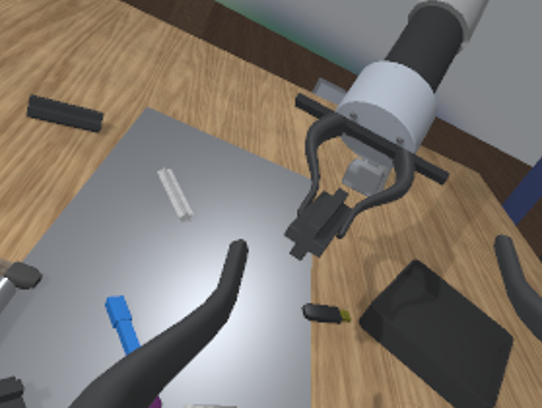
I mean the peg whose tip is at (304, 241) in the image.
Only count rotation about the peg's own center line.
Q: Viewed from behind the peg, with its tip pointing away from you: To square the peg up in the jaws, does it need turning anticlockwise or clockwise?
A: Clockwise

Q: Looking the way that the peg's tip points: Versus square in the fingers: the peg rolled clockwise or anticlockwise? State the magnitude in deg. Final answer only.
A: Anticlockwise, 5.3°

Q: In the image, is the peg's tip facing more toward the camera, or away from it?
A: Toward
